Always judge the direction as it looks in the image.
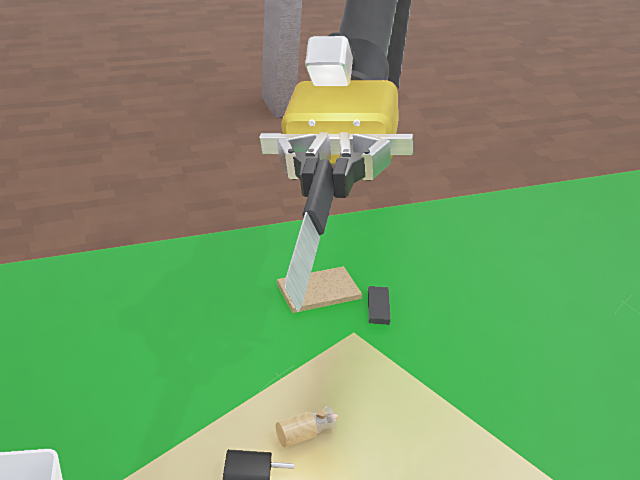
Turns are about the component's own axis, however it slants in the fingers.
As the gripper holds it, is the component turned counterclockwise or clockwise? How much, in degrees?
counterclockwise, 18°
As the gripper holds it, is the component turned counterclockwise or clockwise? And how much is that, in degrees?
counterclockwise, 18°
